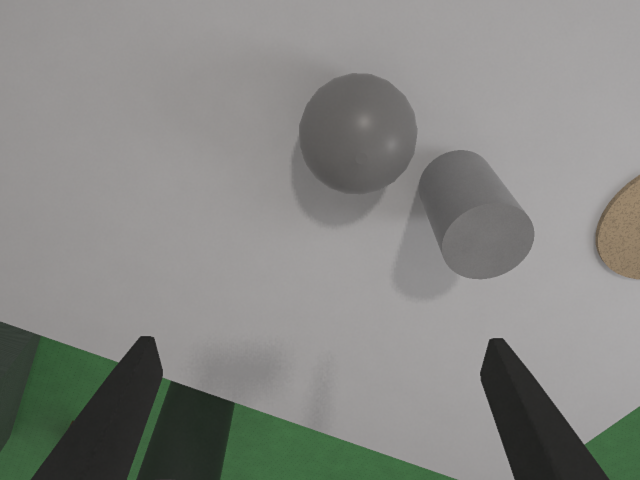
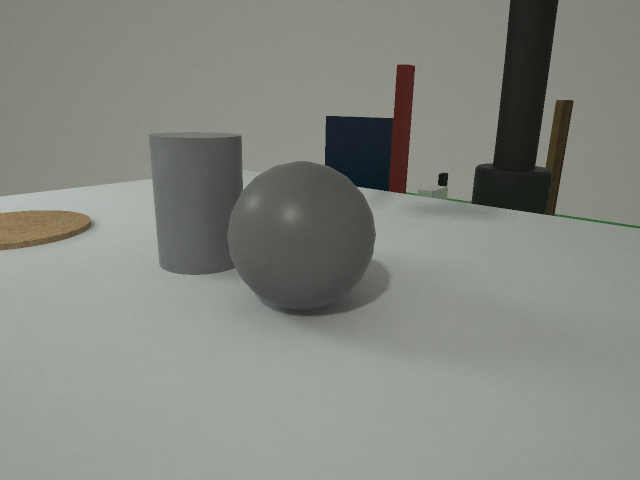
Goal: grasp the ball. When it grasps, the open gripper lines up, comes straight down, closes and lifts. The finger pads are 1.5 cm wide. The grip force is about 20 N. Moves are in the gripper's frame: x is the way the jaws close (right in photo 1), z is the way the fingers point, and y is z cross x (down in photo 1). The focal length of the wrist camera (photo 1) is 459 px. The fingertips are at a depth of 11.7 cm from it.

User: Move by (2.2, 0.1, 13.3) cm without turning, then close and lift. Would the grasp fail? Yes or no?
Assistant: Yes

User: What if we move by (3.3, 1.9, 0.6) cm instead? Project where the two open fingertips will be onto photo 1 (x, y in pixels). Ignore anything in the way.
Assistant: (293, 386) and (580, 388)
